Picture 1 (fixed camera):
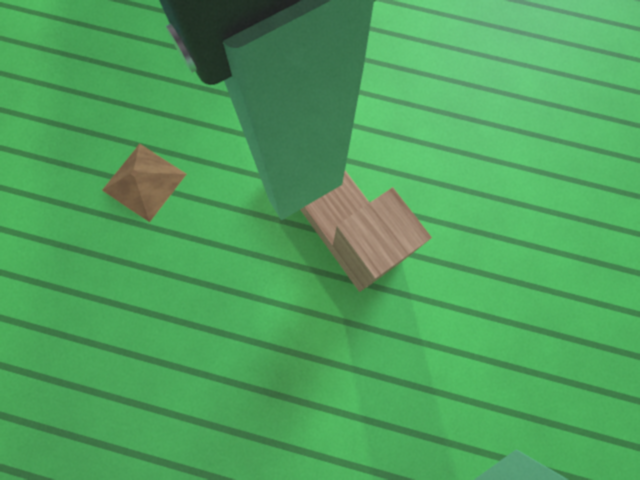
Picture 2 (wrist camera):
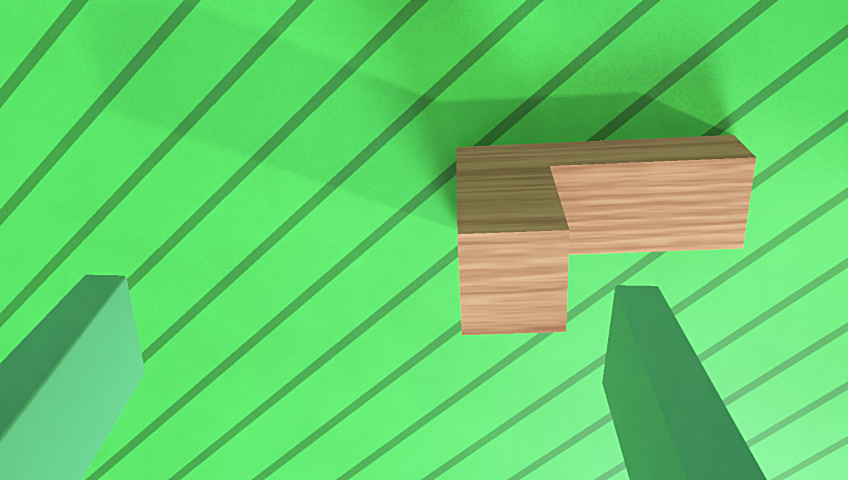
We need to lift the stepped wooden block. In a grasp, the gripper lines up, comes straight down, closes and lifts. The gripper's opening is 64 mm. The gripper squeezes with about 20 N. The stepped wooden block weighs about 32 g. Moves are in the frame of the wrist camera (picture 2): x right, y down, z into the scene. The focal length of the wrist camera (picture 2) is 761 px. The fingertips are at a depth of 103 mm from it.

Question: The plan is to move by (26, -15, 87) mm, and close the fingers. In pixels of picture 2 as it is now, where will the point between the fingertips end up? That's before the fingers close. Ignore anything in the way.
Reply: (497, 228)

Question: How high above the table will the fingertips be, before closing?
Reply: 25 mm

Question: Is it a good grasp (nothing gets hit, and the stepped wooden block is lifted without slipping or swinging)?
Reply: Yes.

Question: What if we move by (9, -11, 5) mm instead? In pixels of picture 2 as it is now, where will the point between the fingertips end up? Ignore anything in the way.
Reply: (437, 247)
